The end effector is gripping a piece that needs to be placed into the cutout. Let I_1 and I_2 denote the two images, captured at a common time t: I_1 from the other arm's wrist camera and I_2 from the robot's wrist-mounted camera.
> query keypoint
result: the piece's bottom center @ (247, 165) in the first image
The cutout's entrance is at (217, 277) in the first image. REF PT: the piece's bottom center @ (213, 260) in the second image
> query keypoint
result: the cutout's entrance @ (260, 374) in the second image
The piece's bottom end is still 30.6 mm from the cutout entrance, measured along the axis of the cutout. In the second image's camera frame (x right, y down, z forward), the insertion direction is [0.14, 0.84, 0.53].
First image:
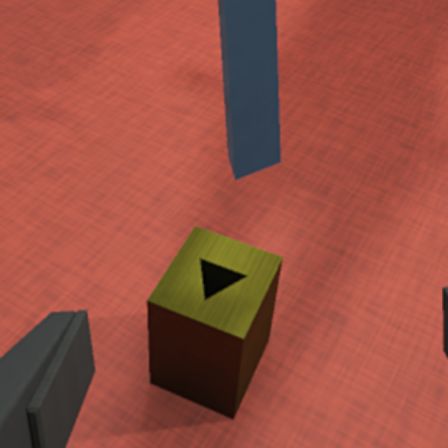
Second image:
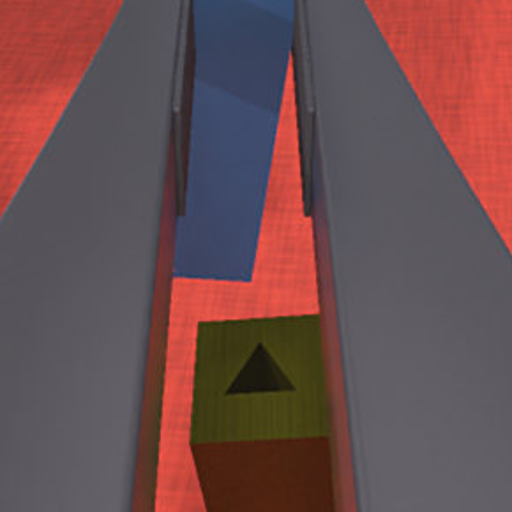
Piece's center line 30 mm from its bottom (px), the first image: (239, 9)
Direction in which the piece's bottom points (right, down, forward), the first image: [0.06, 0.91, 0.41]
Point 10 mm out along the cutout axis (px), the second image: (252, 333)
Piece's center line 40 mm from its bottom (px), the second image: (234, 75)
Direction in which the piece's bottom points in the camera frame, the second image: [-0.06, 0.71, 0.70]
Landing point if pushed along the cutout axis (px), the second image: (240, 396)
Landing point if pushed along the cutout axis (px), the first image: (237, 270)
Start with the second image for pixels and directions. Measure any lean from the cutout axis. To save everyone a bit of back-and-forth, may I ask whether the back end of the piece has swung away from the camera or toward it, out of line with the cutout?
Toward
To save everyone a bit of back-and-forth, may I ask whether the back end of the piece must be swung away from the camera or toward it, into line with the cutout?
Away
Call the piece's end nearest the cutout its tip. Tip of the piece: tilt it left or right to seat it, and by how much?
Right by 10.0°
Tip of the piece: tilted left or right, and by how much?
Left by 10.0°
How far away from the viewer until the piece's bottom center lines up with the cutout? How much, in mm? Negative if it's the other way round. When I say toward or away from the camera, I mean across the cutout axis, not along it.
+3
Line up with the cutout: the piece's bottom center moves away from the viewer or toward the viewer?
Away
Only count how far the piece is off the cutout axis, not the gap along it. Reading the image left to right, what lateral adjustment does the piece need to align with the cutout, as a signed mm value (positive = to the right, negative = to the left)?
+4 mm
